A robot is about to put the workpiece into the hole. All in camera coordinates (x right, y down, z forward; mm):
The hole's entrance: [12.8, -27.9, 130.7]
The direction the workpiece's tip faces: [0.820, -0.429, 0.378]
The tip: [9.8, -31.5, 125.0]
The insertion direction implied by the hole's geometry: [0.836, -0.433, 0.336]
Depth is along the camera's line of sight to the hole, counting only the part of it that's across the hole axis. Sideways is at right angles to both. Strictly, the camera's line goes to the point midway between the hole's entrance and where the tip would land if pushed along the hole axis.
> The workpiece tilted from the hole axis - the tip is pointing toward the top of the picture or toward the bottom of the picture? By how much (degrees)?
0°
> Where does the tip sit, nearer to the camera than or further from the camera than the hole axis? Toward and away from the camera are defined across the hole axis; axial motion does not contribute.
nearer
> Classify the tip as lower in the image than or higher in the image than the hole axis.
higher
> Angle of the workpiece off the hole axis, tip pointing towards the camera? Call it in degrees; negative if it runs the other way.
-3
